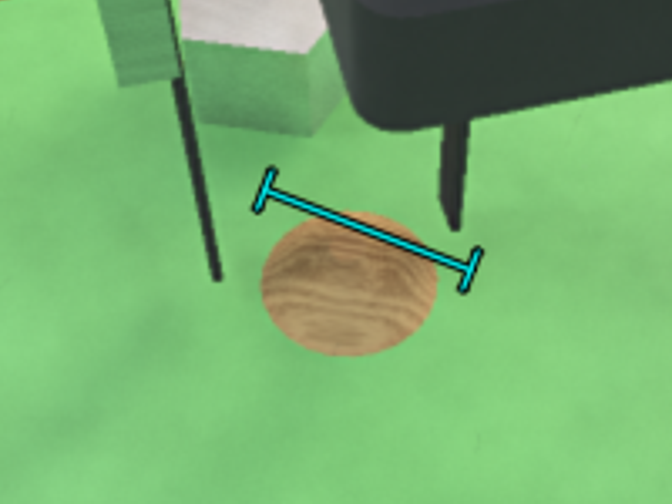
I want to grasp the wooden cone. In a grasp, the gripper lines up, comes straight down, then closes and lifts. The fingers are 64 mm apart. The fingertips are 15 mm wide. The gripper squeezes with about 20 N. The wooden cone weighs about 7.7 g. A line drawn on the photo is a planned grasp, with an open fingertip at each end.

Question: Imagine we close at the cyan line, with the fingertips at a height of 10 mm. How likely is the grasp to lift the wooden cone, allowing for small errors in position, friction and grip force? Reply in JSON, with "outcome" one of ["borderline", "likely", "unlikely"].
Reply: {"outcome": "unlikely"}
